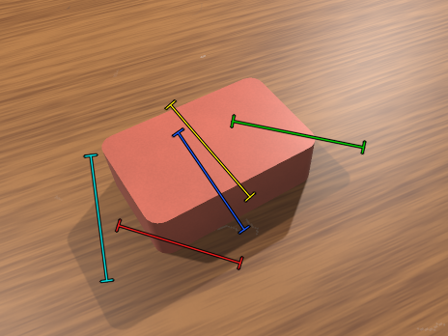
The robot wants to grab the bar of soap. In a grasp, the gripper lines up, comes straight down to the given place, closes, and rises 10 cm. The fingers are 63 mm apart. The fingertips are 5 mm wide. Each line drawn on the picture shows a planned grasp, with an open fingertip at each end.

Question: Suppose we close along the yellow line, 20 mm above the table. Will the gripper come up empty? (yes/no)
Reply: no
